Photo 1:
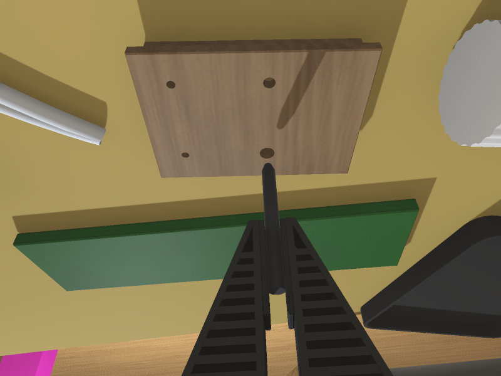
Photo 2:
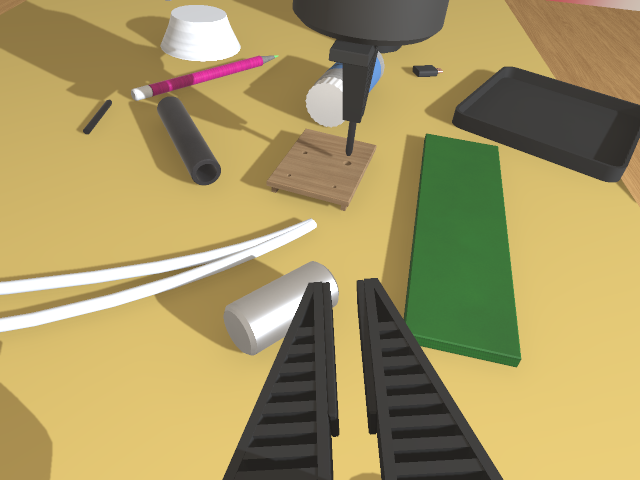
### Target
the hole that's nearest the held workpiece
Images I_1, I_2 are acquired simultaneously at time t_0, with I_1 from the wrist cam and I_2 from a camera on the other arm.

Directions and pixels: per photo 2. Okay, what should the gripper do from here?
It's lined up and straight, so guide it straight in.
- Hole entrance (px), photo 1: (267, 153)
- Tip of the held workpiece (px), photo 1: (268, 165)
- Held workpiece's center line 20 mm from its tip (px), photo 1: (271, 212)
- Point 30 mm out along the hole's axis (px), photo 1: (272, 222)
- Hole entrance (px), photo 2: (347, 163)
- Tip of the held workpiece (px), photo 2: (348, 155)
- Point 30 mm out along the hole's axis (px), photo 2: (353, 120)
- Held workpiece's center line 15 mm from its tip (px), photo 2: (351, 133)
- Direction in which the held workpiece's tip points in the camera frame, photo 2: [-0.08, 0.76, 0.65]
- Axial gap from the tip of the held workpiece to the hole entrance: 6.0 mm
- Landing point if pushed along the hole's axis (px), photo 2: (347, 163)
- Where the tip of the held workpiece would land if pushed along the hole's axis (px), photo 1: (267, 153)
